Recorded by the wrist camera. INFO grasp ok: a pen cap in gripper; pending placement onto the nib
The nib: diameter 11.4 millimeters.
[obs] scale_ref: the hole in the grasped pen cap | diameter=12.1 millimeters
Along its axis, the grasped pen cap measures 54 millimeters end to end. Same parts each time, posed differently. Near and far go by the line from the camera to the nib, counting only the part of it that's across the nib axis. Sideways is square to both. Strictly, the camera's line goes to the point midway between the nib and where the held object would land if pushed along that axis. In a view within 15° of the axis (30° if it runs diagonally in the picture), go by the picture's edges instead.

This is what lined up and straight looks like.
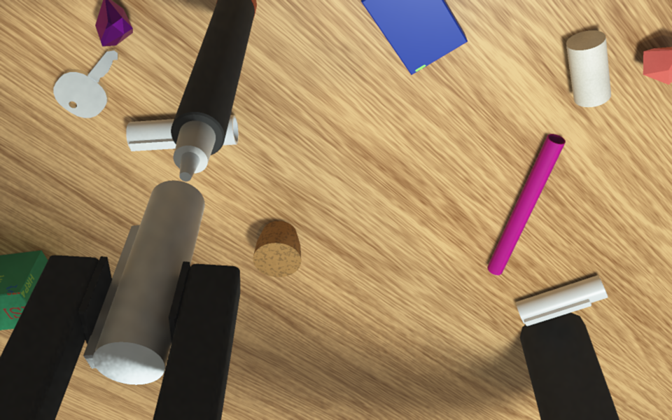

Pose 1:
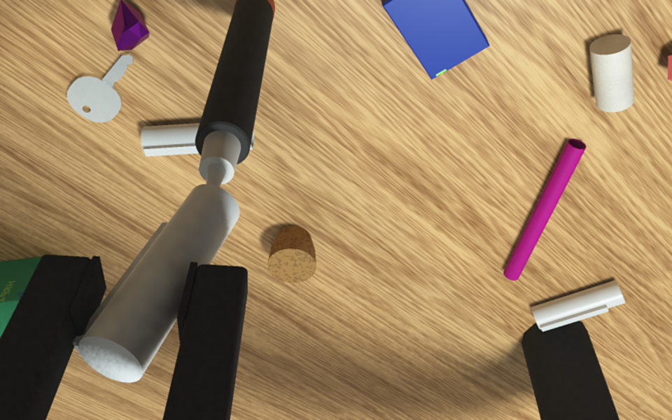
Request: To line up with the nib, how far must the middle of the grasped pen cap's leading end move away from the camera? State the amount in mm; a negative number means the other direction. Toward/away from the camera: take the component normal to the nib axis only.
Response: -0.3
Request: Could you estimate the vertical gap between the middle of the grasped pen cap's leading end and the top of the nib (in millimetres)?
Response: 6.1 mm

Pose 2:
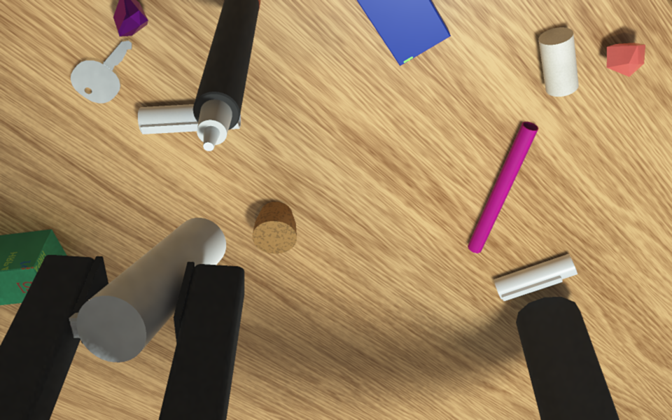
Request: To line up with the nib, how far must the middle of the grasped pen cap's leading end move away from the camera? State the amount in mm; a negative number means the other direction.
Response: -1.6
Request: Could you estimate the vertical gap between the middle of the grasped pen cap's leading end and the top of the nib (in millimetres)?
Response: 43.6 mm
